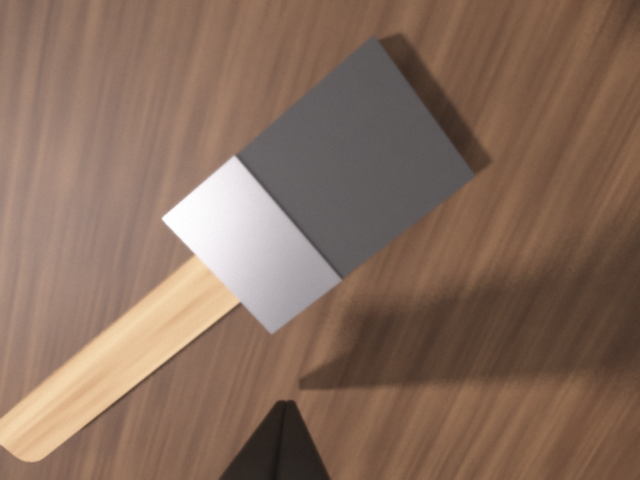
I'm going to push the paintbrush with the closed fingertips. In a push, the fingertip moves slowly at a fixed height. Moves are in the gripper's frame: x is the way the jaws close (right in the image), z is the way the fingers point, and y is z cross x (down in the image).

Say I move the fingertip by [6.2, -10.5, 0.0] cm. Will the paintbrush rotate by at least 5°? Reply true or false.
true

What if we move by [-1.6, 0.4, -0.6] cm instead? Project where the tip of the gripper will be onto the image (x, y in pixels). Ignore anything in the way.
[232, 429]

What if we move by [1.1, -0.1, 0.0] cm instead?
[319, 402]
